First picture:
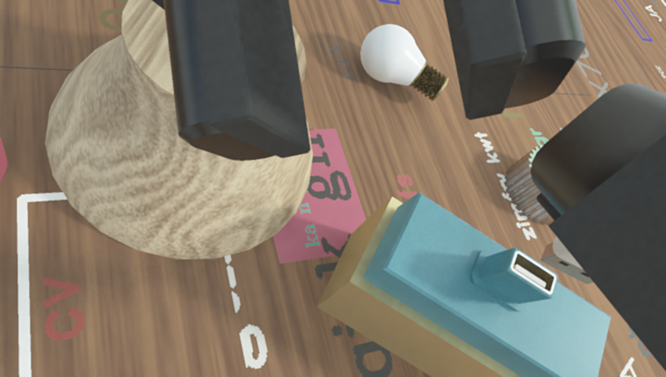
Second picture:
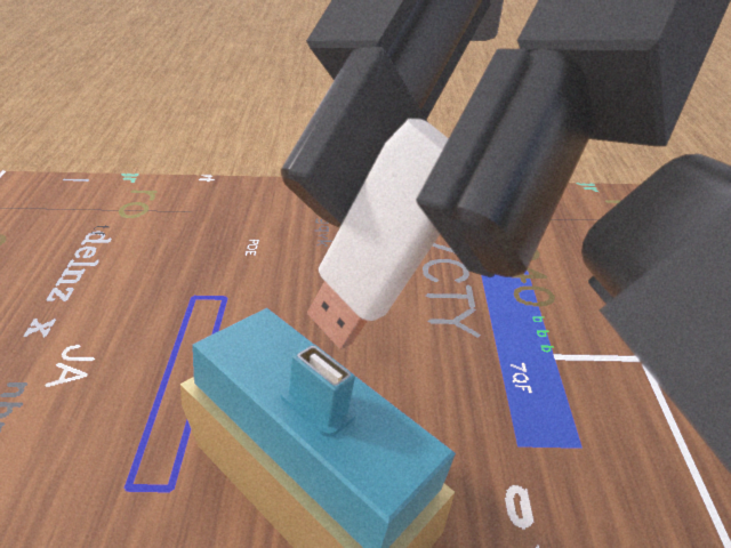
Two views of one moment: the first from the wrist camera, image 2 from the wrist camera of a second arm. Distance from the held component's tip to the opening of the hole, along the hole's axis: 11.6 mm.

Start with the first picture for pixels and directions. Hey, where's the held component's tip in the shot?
(566, 264)
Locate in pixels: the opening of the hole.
(533, 272)
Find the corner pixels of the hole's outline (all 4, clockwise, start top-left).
(517, 252), (554, 276), (550, 292), (512, 268)
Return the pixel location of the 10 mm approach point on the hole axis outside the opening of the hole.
(561, 265)
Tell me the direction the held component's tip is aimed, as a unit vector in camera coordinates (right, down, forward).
[-0.01, 0.32, 0.95]
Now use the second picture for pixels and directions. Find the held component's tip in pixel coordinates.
(329, 328)
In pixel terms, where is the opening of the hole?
(323, 364)
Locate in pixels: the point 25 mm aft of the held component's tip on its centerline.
(378, 247)
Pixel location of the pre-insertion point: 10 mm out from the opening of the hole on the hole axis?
(328, 333)
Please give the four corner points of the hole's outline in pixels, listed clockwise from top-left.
(299, 355), (313, 346), (349, 374), (335, 384)
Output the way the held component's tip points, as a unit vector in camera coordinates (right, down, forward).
[-0.44, 0.72, 0.55]
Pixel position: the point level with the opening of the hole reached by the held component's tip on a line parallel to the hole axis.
(323, 364)
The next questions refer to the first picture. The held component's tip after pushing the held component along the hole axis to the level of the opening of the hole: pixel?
(533, 272)
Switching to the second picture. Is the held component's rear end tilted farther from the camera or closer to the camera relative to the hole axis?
Closer
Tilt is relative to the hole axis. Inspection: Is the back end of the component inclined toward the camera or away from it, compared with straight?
The back end is inclined 2° toward the camera.
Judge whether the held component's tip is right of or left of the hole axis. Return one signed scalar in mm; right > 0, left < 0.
0.0
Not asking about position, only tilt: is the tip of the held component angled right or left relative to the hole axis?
Left
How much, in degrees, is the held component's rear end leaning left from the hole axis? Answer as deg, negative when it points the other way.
-17
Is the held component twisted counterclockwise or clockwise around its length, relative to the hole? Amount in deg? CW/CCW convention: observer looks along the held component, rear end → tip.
0°
